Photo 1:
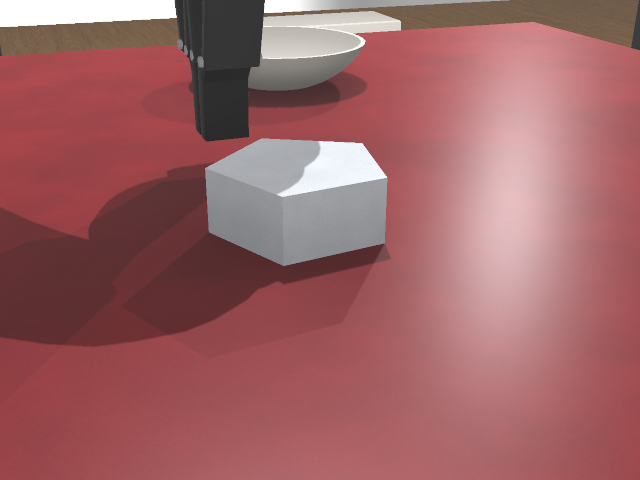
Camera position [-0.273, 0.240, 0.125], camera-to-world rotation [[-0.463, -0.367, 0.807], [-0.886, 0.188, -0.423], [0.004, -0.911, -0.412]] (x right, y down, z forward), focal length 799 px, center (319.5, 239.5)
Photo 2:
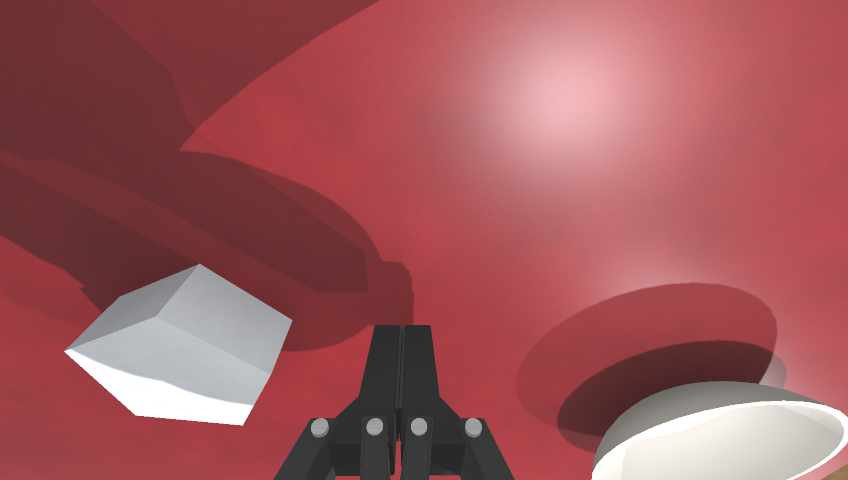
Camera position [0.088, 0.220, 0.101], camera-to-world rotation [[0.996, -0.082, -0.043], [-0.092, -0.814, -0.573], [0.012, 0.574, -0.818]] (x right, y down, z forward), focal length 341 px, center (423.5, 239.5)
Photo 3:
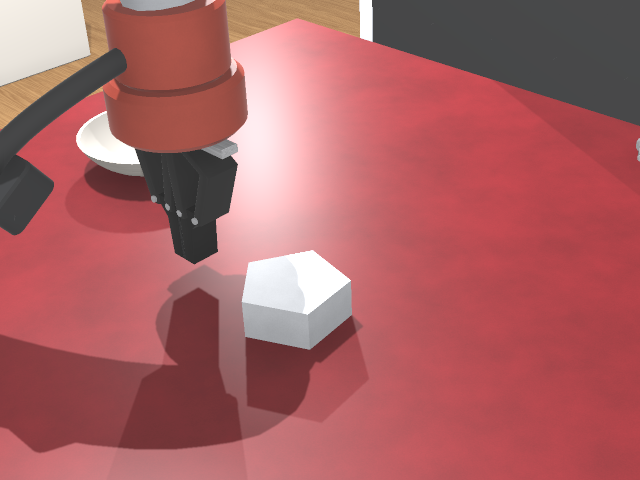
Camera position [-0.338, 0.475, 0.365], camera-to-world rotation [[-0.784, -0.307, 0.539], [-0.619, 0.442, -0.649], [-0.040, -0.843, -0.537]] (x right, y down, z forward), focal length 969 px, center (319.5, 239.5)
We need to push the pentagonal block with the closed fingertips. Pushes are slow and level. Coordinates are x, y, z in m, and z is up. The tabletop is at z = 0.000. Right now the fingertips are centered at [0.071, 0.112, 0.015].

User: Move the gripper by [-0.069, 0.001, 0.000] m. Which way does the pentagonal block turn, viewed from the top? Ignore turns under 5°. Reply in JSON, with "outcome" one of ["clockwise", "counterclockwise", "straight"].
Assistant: {"outcome": "straight"}
